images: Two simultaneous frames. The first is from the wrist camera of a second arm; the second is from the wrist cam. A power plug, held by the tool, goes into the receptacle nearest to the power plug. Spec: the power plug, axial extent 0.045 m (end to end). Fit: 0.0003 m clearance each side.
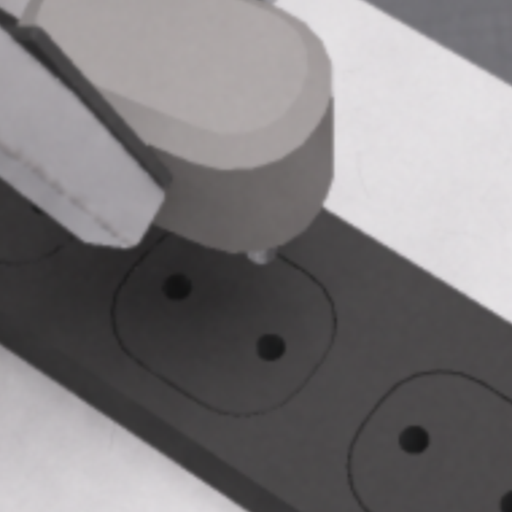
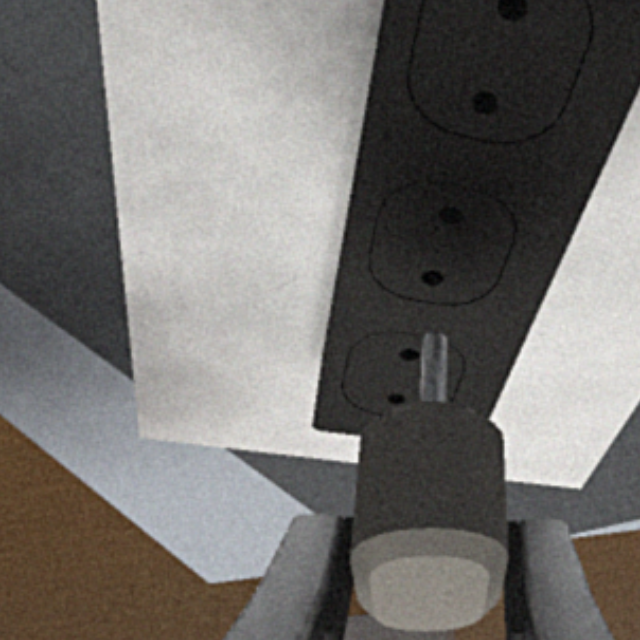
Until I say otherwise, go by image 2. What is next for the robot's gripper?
Tilt the power plug's tail end 2.5° towards the camera, pivoting on its tip. Twist it 10.9° clockwise, as seen from its tail end. Shift the power plug 0.8 mm towards the camera. Then guide it straight in.
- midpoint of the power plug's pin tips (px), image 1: (202, 226)
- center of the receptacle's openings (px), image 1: (223, 316)
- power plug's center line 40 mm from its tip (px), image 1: (175, 65)
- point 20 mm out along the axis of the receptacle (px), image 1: (208, 258)
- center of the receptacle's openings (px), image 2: (441, 248)
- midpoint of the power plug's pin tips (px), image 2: (434, 367)
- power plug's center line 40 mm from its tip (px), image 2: (430, 569)
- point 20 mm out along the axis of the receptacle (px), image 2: (438, 320)
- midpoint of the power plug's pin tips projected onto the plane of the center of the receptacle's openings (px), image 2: (439, 250)
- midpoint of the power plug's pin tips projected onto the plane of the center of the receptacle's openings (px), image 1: (226, 320)
